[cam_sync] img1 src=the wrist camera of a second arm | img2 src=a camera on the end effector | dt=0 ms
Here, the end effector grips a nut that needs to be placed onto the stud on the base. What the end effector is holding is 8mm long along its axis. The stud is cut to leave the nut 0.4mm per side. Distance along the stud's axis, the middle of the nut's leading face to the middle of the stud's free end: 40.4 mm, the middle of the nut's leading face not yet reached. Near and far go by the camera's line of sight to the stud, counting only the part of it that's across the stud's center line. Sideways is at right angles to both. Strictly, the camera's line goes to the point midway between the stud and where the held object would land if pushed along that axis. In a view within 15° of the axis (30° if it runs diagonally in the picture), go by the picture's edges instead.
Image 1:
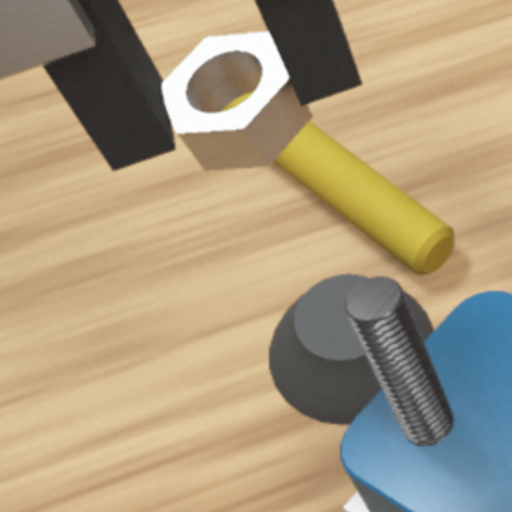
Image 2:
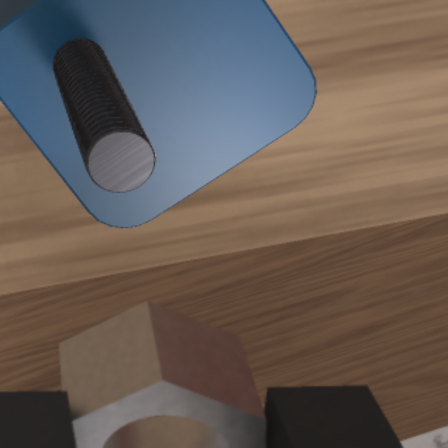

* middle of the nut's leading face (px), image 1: [250, 122]
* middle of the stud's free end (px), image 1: [373, 297]
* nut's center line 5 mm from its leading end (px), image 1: [235, 98]
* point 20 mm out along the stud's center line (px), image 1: [335, 212]
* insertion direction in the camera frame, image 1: [0.20, 0.68, 0.71]
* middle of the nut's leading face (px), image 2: [149, 375]
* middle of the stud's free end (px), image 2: [121, 162]
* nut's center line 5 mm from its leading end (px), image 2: [158, 424]
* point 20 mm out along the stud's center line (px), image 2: [156, 246]
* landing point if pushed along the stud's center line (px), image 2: [80, 162]
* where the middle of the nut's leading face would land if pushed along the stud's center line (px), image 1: [340, 309]
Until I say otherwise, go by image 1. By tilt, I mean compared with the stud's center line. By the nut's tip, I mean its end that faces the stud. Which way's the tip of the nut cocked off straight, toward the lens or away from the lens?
Away
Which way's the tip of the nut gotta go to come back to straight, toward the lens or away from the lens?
Toward
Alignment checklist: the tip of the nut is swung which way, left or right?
right
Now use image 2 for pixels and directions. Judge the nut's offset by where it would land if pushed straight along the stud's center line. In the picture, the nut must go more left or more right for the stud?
More right
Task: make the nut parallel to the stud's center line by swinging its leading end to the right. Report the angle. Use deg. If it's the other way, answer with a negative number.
-7
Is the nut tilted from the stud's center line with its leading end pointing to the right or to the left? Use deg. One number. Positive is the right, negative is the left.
7
